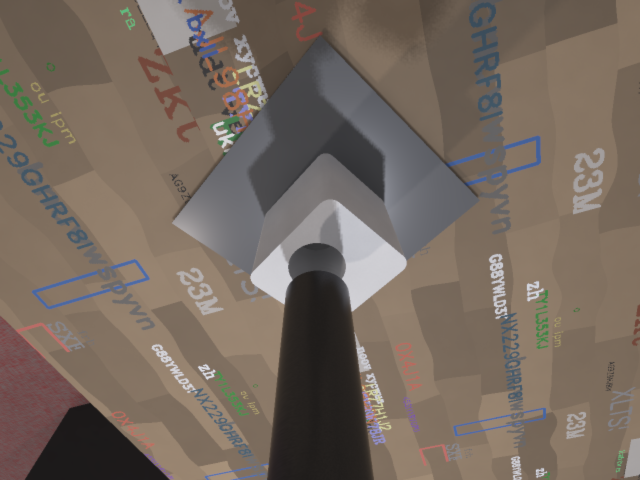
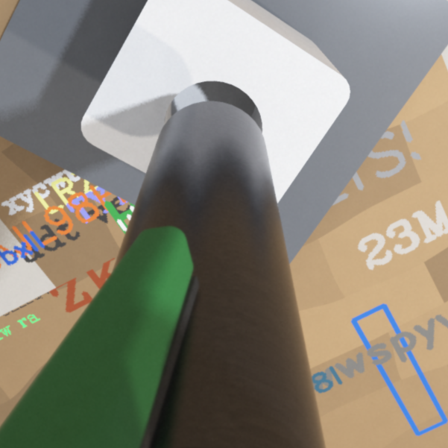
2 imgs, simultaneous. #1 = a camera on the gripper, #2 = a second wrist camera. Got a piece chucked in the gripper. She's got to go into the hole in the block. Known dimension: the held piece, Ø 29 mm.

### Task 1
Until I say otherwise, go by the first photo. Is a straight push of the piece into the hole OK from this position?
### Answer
Yes. It's lined up and straight, so push it straight in.
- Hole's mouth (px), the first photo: (317, 267)
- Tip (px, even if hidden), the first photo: (317, 293)
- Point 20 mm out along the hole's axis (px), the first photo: (317, 292)
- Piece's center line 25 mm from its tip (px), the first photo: (318, 333)
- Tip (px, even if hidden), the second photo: (212, 152)
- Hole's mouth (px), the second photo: (213, 129)
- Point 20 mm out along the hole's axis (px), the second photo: (212, 150)
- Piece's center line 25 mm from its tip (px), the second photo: (209, 187)
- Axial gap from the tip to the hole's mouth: 21 mm
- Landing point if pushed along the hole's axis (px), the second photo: (213, 129)
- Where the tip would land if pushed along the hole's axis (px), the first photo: (316, 267)
